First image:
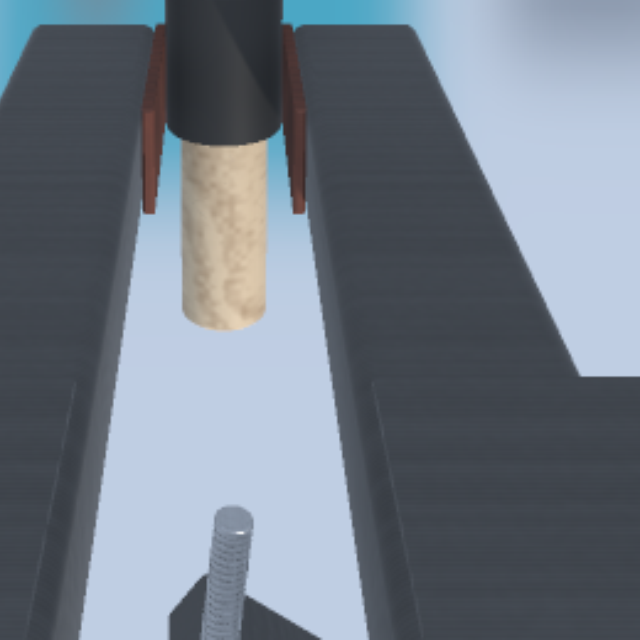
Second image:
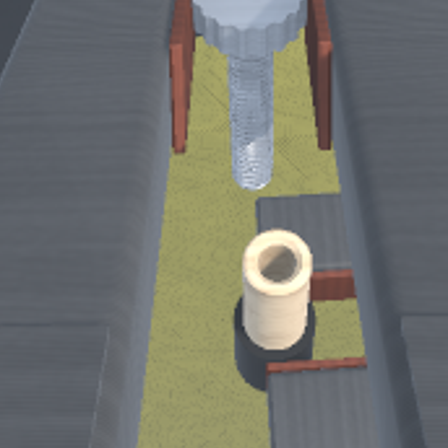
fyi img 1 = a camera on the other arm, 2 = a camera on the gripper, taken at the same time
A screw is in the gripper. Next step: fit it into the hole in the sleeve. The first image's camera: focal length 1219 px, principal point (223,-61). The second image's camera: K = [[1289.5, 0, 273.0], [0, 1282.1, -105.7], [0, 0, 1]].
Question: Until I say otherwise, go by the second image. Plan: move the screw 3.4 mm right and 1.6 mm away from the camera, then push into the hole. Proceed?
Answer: No. Tilt the screw's rear end 5.7° towards the camera, pivoting on its tip. Then make that move, and push it straight in.
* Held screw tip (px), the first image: (234,517)
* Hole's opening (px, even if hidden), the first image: (223,310)
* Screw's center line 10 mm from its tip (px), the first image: (226,585)
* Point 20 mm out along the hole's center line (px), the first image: (223,461)
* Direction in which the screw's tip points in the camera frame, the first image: [0.10, -0.97, -0.24]
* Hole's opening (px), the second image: (277,260)
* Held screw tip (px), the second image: (252,173)
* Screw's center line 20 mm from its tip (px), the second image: (250,75)
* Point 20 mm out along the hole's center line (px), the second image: (279,199)
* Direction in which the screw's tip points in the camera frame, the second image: [0.00, 0.69, 0.72]
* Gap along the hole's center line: 30.6 mm
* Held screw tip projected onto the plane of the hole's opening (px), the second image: (252,271)
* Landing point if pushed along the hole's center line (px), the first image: (234,294)
